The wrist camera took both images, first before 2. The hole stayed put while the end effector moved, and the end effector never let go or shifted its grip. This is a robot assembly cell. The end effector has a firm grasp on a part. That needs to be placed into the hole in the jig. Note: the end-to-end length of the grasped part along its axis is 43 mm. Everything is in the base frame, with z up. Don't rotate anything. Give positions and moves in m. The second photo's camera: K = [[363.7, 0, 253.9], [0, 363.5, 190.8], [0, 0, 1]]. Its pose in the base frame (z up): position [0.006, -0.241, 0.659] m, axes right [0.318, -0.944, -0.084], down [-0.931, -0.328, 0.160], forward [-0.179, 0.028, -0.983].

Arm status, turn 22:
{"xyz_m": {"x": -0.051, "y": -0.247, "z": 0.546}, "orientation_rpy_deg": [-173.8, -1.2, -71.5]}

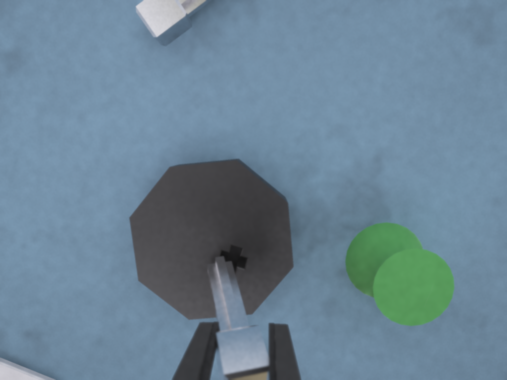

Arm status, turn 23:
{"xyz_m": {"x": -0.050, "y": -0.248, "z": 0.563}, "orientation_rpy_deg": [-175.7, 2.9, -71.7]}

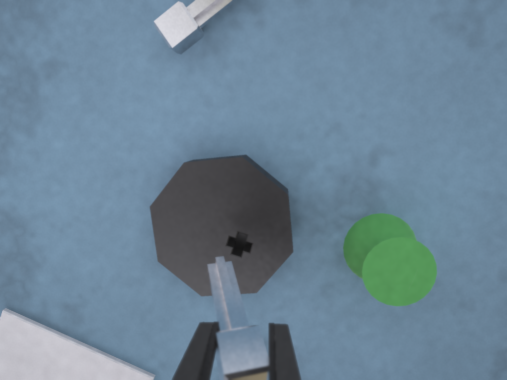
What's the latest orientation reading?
[-175.7, 2.9, -71.7]

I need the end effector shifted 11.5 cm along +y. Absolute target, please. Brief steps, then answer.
Now at {"x": -0.050, "y": -0.248, "z": 0.563}
Move by {"x": 0.000, "y": 0.115, "z": 0.000}
x: -0.050 + 0.000 = -0.050
y: -0.248 + 0.115 = -0.133
z: 0.563 + 0.000 = 0.563
=> {"x": -0.050, "y": -0.133, "z": 0.563}
